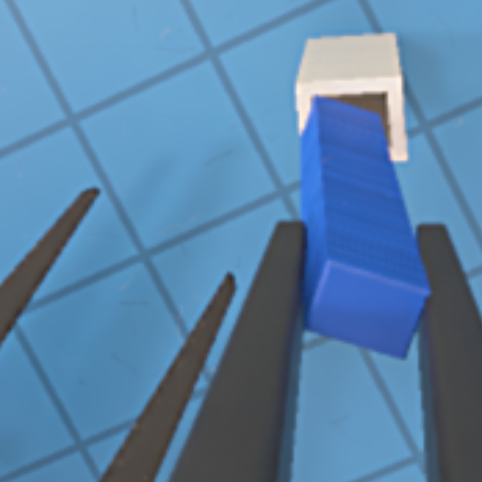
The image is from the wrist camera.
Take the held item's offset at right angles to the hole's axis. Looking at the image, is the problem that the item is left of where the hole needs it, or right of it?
It's left of it.
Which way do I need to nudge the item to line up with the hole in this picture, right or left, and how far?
Right, 3 mm
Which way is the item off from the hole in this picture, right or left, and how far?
Left, 3 mm
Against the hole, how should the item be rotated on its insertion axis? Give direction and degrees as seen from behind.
Anticlockwise 23°
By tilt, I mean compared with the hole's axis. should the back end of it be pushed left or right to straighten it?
left
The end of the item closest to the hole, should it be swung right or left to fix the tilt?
It should be swung right.
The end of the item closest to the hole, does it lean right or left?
It leans left.
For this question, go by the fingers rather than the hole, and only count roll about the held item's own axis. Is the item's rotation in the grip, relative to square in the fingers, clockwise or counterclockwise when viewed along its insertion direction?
Clockwise
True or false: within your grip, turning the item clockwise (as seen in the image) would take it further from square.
True
